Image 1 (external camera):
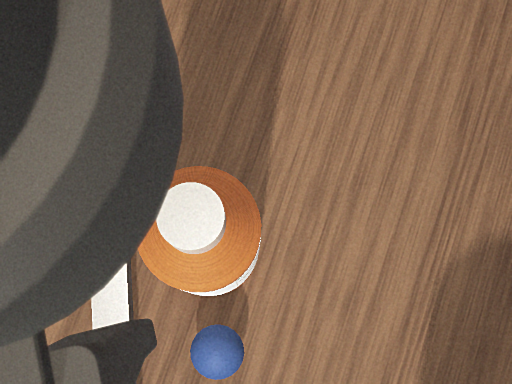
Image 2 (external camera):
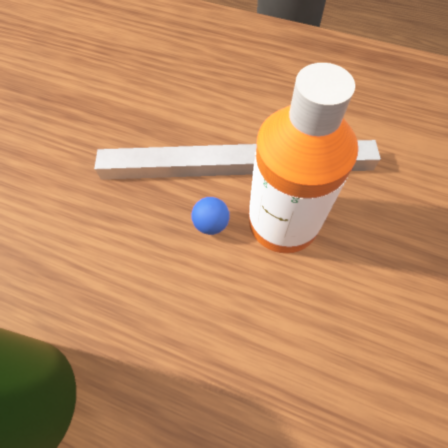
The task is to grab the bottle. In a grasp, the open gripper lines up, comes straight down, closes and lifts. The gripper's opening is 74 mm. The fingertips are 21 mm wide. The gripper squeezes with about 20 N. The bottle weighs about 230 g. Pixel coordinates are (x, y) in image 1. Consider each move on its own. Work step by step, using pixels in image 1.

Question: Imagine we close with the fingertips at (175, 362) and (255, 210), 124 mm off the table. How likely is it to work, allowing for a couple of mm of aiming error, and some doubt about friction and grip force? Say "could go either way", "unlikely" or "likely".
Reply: Way in: clear.
The fingers overlap it by 23 mm from their tips.
They only catch its edge, so the first finger pushes it aside.
Answer: unlikely

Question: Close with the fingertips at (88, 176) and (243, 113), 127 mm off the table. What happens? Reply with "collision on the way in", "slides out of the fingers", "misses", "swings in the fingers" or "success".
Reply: Way in: clear.
Between the pads: nothing. They close 12 mm to the side of it.
Answer: misses
